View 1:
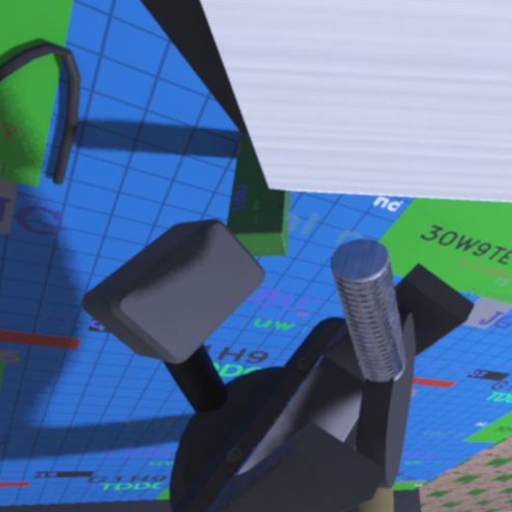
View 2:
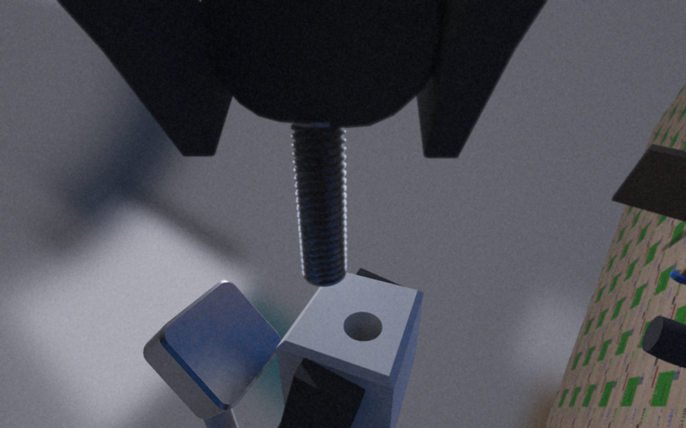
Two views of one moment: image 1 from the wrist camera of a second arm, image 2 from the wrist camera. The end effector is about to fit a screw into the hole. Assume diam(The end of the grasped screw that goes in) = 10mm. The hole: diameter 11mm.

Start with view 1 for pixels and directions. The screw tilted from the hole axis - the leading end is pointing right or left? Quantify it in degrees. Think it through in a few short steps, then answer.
Leading end at [359, 258]
50 mm back along its center line: [390, 398]
If it were straight, that would be at [391, 397]
The difference has a component of 0.5 px left
At about 4.33 px/mm, that's 0.5 / 4.33 = 0.1 mm
Its rear end leans asin(0.1 / 50) = 0° that way
So: 0 degrees
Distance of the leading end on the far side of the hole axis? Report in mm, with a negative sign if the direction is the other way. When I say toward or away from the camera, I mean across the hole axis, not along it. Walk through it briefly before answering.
View 1: leading end at [359, 258], hole at [425, 111]
View 2: leading end at [324, 273], hole at [362, 325]
Let g be the gap along the axis, d the offset away from view 1's camera, and s the offset to the right in view 1
s ≈ -12.7 mm
In view 1 it looks 23.2 mm out along the axis: 0.85 g - 0.53 d - 0.06 s = 23.2
In view 2 it looks -8.8 mm across the axis (right is positive): 0.84 d + 0.55 s = -8.8
Solving: g = 25.1 mm, d = -2.2 mm
So: -2.2
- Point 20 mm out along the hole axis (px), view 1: [432, 216]
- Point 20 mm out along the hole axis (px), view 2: [364, 268]
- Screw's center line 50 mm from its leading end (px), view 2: [313, 15]
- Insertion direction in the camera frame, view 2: [0.01, 0.88, 0.47]
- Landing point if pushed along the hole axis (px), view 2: [327, 351]
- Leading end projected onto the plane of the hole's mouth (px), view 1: [330, 129]
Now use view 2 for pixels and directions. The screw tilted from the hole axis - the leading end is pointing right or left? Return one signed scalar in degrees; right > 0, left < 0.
0
